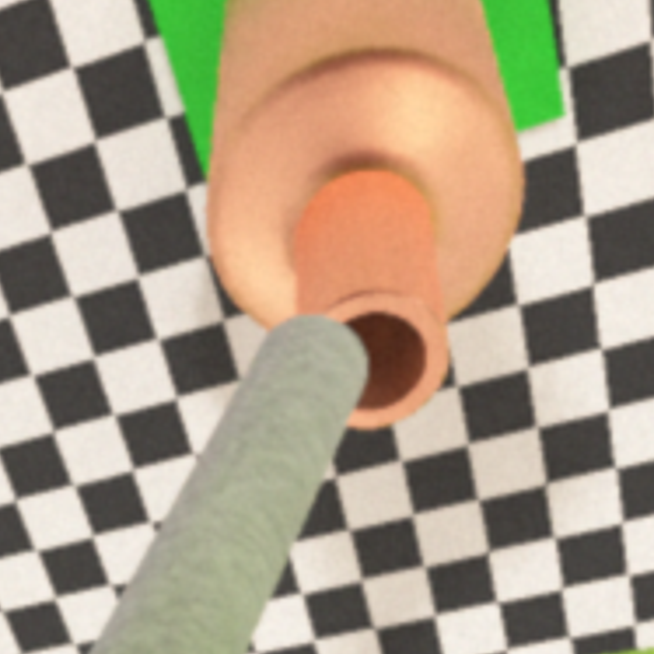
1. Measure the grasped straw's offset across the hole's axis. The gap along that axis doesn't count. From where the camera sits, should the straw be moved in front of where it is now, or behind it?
behind
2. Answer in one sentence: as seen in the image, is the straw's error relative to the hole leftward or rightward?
Its error is leftward.
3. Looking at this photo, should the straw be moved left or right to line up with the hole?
It should be moved right.
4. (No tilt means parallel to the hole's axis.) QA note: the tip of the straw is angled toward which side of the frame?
Right
